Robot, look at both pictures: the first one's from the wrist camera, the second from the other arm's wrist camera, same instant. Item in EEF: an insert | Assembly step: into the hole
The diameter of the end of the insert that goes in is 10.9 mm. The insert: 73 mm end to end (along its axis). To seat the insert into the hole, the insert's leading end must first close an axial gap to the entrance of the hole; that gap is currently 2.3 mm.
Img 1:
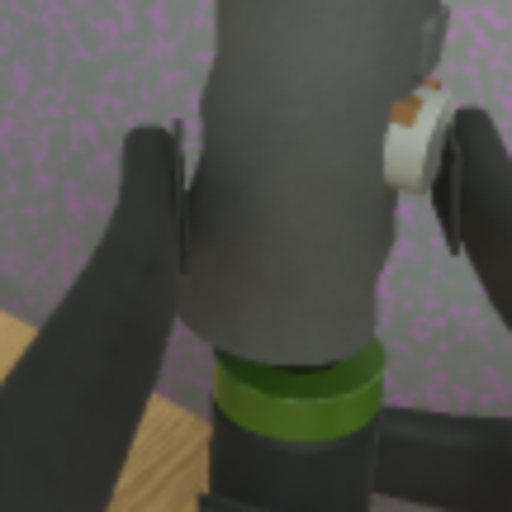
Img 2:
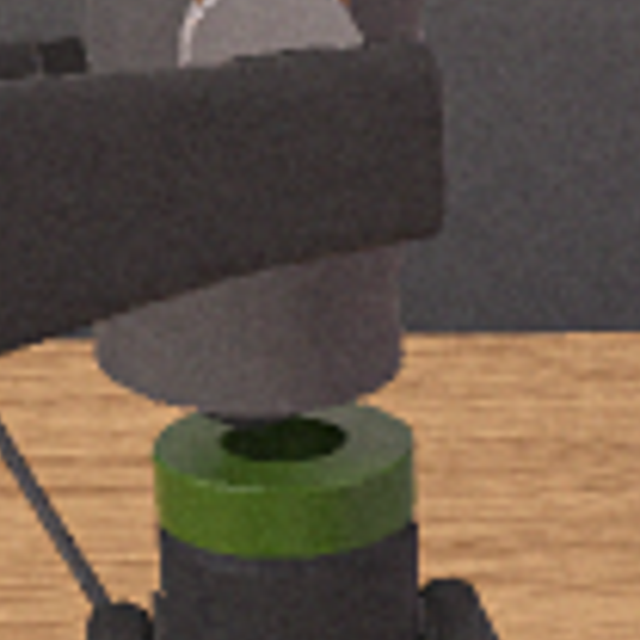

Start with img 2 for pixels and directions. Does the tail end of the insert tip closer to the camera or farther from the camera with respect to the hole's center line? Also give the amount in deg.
closer, 5°
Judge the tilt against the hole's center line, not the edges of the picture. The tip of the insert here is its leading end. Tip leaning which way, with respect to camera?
Away from the camera.
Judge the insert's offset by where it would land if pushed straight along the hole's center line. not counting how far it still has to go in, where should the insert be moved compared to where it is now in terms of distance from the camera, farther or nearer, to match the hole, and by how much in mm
nearer, 3.8 mm
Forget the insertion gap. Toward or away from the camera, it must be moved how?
Toward the camera
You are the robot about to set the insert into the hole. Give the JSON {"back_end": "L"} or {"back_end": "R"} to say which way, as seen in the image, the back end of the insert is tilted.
{"back_end": "R"}
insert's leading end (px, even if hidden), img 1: (268, 339)
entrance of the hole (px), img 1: (300, 349)
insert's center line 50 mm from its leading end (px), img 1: (327, 18)
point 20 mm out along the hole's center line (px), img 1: (309, 229)
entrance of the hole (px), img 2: (284, 438)
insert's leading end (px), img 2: (248, 403)
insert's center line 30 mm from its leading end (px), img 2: (252, 94)
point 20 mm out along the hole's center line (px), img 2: (276, 232)
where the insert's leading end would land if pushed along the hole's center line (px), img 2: (249, 426)
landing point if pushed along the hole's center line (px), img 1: (267, 353)
